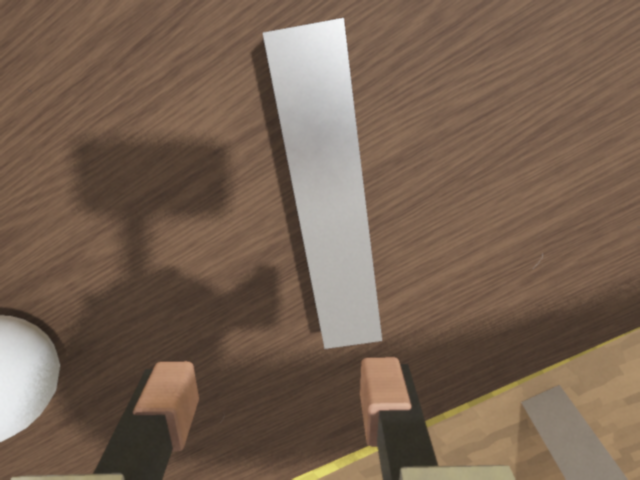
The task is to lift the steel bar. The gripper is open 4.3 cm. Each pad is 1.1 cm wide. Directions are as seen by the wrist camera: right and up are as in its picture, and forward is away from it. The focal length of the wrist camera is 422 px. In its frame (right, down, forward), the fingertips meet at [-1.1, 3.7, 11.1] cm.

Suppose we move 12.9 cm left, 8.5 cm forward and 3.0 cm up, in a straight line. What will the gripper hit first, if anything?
Nothing

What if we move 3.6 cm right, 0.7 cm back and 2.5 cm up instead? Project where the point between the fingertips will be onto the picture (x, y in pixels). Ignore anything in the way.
[422, 288]

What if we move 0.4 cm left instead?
[263, 379]

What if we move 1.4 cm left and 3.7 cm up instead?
[225, 239]

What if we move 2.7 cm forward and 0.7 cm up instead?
[286, 329]
